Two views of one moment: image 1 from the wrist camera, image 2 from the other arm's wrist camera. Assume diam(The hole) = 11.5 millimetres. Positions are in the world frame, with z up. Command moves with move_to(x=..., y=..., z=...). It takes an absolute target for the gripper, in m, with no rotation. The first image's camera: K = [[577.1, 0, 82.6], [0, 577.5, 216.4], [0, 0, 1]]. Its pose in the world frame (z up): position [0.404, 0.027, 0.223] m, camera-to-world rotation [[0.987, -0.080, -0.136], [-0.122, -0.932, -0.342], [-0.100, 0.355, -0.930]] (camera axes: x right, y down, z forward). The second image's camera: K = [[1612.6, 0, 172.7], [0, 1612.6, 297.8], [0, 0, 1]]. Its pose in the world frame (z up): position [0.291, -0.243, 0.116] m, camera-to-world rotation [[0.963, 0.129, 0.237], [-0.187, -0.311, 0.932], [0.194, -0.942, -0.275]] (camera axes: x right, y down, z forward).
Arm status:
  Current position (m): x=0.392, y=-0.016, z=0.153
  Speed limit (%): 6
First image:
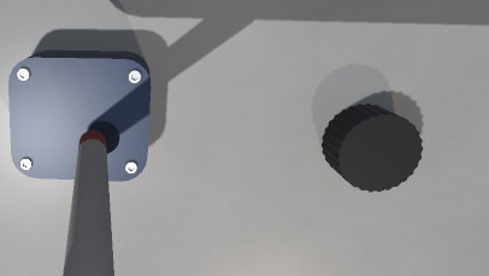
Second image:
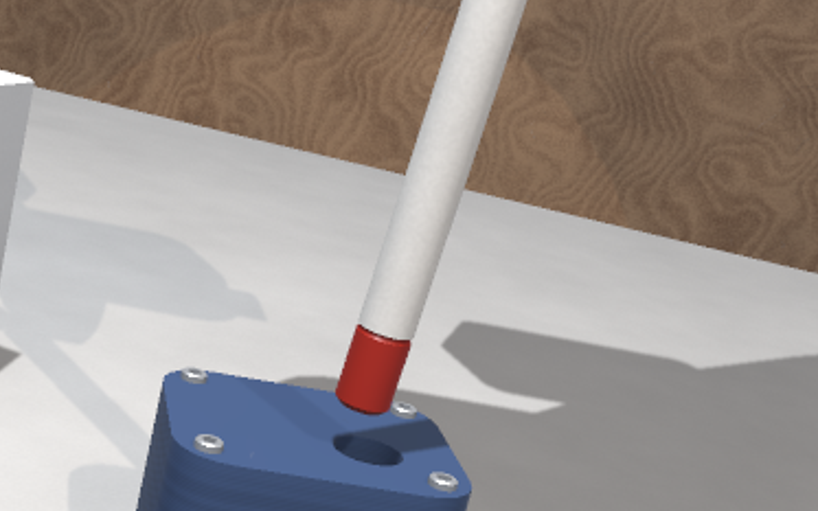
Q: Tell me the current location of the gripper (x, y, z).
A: x=0.392, y=-0.016, z=0.153

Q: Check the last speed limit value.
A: 6%

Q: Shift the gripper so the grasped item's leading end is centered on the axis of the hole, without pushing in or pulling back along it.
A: move_to(x=0.395, y=-0.016, z=0.153)
